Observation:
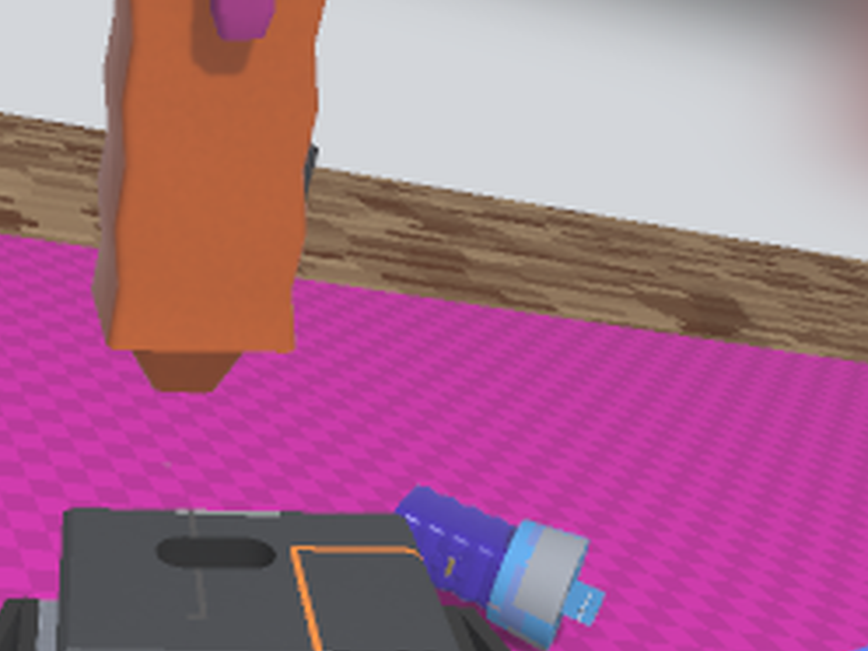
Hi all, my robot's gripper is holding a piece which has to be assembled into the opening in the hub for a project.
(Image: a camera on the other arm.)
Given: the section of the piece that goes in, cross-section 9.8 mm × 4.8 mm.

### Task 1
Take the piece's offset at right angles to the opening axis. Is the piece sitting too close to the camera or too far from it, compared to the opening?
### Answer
Too close
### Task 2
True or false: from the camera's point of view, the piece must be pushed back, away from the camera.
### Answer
True
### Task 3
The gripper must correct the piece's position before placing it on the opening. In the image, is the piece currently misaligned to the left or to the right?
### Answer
To the left
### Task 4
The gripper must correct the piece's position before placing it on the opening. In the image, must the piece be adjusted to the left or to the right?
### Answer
To the right
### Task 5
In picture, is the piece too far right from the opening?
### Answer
No
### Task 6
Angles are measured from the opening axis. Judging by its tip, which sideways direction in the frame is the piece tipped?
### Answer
Left
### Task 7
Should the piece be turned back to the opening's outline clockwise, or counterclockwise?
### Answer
clockwise
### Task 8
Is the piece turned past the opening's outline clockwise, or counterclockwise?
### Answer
counterclockwise
